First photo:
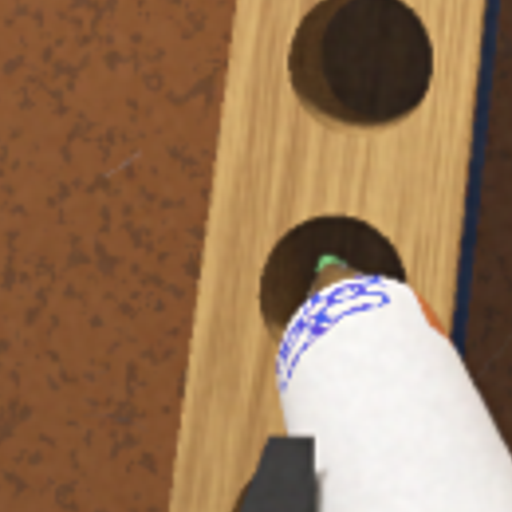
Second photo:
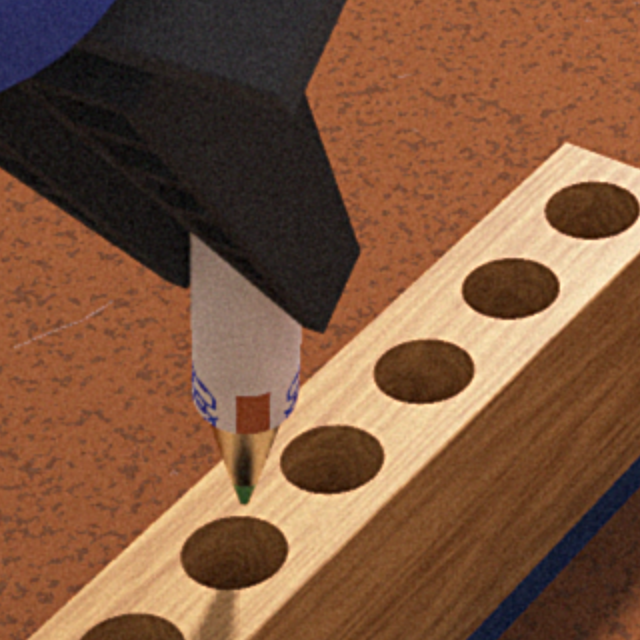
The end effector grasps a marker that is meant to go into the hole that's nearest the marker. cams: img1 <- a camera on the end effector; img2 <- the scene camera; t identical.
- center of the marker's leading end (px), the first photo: (327,262)
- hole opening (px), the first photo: (333,292)
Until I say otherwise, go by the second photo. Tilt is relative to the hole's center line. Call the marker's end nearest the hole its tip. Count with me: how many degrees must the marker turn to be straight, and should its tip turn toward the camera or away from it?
15 degrees, toward the camera.
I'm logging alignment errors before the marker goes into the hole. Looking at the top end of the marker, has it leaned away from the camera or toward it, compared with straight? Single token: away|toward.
toward
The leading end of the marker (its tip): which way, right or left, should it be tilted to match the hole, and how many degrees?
Right, 5°
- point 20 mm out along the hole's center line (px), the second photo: (222,471)
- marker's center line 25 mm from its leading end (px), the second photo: (245,422)
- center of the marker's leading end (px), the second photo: (244,501)
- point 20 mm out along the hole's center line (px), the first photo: (316,322)
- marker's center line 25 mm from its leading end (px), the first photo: (352,333)
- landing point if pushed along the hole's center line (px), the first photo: (334,252)
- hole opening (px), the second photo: (234,552)
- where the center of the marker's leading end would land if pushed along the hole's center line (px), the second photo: (248,535)
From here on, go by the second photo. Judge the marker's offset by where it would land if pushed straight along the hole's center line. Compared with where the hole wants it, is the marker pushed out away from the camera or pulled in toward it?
Pushed out
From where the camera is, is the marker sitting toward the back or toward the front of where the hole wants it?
back
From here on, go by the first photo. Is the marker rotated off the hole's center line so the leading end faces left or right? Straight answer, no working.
left
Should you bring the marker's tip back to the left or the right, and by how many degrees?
The right, 12°
